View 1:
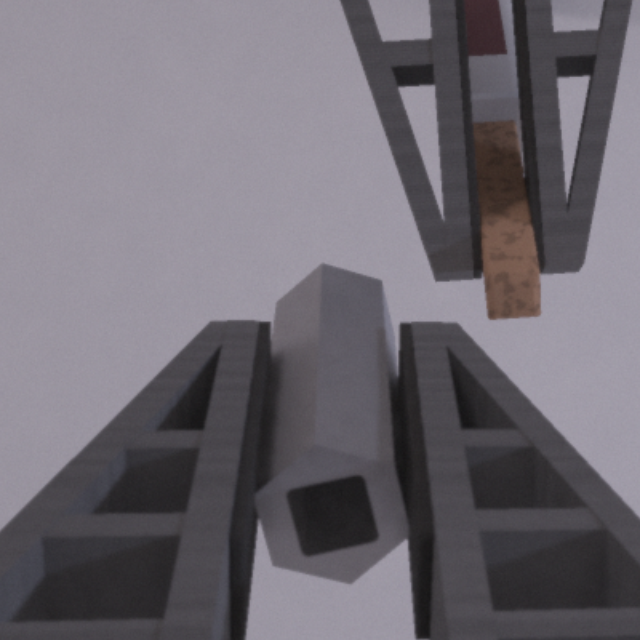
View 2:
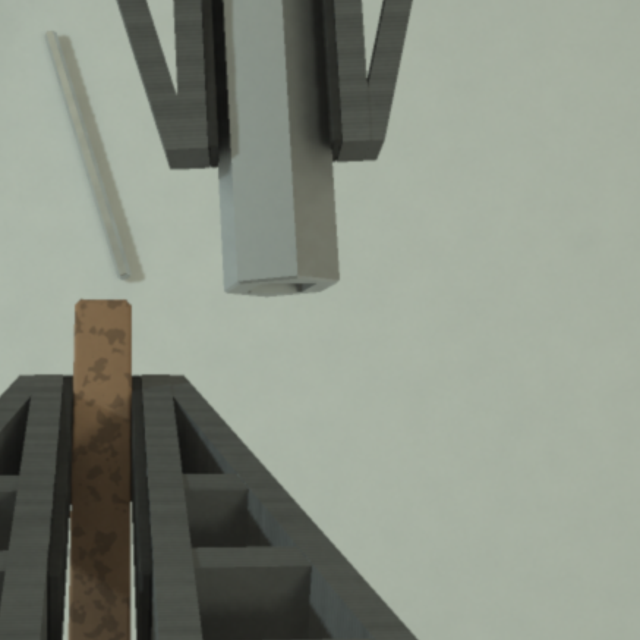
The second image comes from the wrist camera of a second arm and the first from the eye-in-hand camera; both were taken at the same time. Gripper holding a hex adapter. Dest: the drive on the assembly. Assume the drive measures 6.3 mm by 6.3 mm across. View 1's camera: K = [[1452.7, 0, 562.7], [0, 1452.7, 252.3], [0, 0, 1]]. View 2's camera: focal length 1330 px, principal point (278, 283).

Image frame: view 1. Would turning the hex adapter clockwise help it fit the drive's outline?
Yes.

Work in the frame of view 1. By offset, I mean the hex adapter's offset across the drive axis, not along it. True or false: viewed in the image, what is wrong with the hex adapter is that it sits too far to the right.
False

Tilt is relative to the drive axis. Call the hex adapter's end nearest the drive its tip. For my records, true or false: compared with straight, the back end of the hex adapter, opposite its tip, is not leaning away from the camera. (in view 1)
True

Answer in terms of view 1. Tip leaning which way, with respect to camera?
Away from the camera.

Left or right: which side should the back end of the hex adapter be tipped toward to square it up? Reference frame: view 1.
Left

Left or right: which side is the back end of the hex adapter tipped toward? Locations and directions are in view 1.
Right

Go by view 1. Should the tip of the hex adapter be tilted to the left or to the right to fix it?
The tip should be tilted to the right.
